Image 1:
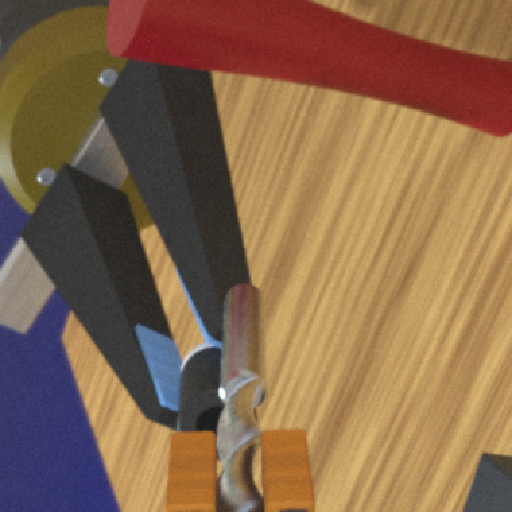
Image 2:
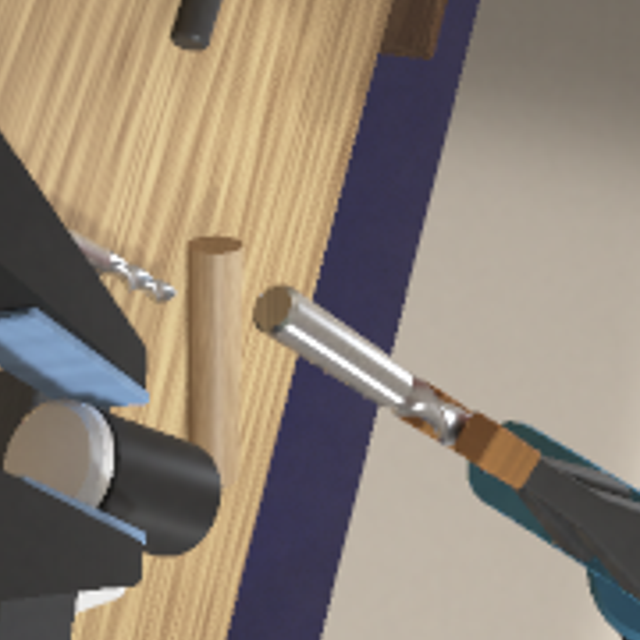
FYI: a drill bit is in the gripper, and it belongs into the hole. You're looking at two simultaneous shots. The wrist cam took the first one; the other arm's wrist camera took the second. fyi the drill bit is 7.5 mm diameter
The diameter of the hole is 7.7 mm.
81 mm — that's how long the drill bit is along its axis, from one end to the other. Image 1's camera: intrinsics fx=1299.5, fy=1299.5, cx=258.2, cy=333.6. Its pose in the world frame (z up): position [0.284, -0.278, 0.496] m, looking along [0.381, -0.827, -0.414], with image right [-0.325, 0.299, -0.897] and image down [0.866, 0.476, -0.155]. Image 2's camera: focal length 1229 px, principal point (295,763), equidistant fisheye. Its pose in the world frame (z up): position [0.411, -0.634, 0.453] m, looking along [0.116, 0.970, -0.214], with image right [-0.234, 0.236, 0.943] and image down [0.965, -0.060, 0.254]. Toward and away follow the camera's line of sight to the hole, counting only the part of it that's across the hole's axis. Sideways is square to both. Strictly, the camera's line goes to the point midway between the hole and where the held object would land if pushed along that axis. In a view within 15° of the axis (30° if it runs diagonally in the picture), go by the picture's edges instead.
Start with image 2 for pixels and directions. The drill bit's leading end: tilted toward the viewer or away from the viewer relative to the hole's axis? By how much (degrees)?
1° away
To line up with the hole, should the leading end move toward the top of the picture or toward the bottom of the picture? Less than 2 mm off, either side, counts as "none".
down
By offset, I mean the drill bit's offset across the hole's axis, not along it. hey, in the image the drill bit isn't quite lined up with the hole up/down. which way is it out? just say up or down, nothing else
up
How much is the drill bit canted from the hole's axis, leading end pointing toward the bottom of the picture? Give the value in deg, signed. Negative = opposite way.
-2
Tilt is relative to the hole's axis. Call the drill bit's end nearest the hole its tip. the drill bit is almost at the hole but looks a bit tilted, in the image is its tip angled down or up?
its tip is angled up.
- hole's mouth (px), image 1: (217,426)
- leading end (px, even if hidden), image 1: (245,300)
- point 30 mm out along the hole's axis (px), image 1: (216,505)
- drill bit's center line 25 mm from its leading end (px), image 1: (243,361)
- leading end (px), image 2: (272,307)
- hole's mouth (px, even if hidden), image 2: (173,499)
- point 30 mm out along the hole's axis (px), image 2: (290,534)
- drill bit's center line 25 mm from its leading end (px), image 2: (359,364)
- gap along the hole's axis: 5.8 mm
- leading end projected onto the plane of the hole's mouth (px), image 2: (249,293)
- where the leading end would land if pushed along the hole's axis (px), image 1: (244,289)
